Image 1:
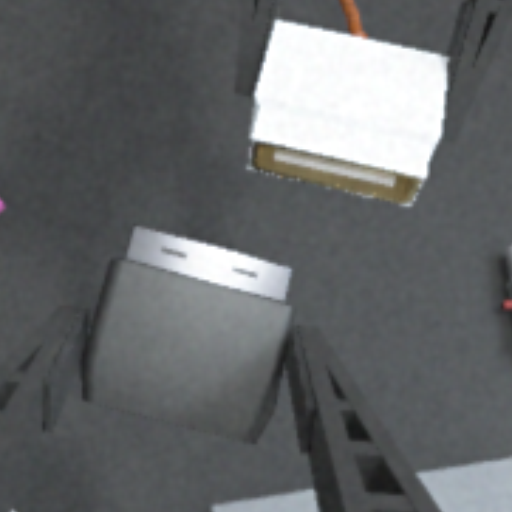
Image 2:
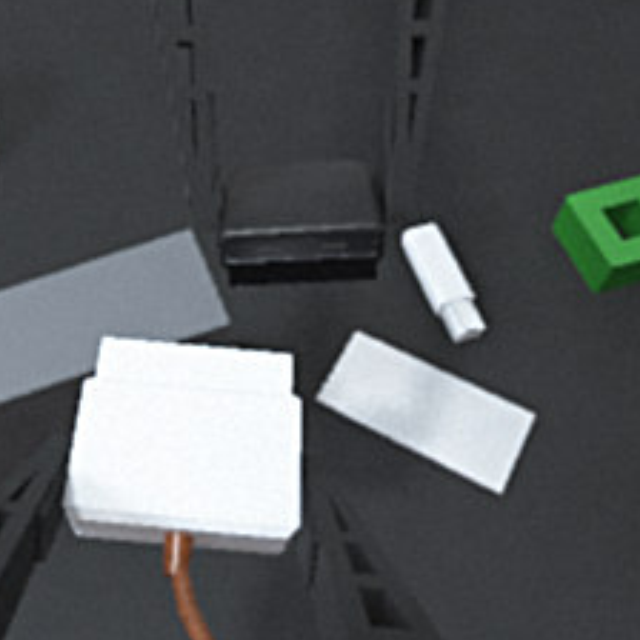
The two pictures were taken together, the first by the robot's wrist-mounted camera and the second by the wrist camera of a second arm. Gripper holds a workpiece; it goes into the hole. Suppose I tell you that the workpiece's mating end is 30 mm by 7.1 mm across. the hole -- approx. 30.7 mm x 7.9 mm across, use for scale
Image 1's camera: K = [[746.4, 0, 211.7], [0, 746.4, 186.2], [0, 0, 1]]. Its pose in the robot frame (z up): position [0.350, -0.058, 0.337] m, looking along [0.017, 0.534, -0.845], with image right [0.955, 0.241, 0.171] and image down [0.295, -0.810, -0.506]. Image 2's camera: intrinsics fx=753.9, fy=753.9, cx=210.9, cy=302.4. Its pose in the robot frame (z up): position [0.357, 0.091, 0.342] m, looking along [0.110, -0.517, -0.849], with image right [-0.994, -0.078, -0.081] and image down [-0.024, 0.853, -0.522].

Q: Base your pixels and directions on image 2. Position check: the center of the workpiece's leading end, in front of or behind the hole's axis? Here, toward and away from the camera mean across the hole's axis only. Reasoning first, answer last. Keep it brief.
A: Image 2: leading end at (301, 271), hole at (196, 360)
Image 1: leading end at (210, 250), hole at (333, 172)
Let g be the gap along the axis, d the offset away from image 2's camera, and s the offset to the right in image 2
s ≈ 19.1 mm
In image 2 it looks 19.9 mm out along the axis: 0.89 g - 0.45 d + 0.03 s = 19.9
In image 1 it looks 18.1 mm out along the axis: 0.81 g + 0.58 d - 0.08 s = 18.1
Solving: g = 22.8 mm, d = 2.1 mm
Final answer: Behind
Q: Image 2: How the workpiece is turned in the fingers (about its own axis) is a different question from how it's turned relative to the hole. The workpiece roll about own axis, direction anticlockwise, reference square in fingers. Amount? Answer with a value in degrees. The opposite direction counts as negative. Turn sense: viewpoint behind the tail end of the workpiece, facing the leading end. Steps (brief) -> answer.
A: Across its leading end, its midline runs from (227, 274) to (377, 267)
Square in the fingers, that would run from (227, 267) to (376, 275)
So it's rolled about 8° clockwise
Final answer: -8
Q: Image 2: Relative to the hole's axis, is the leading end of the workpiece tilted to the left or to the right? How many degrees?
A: Right, 1°
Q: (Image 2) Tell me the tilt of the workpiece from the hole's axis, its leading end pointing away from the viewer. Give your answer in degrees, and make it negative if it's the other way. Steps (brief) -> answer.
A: Leading end at (301, 271)
30 mm back along its center line: (297, 183)
If it were straight, that would be at (303, 158)
The difference has a component of 22.0 px away from the viewer
At about 2.99 px/mm, that's 22.0 / 2.99 = 7.4 mm
Its tail end leans asin(7.4 / 30) = 14° that way, so its leading end points toward the viewer
Final answer: -14
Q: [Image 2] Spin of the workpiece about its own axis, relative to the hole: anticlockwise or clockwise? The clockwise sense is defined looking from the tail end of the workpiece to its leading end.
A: Clockwise
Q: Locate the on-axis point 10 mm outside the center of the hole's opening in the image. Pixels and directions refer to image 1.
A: (325, 214)
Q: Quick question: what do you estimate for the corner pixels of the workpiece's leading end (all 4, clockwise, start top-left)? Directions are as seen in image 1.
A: (133, 223), (293, 268), (283, 274), (131, 232)
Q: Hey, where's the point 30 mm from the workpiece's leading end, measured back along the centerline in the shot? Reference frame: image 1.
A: (169, 415)
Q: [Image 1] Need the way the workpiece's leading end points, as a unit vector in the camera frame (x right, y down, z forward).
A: [0.23, -0.92, 0.31]
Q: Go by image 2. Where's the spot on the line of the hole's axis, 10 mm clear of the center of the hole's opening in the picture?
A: (201, 313)
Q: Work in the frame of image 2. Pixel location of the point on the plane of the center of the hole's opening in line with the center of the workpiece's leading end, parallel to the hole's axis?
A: (299, 372)
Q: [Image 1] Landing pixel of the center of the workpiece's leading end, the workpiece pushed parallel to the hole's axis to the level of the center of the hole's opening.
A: (237, 153)
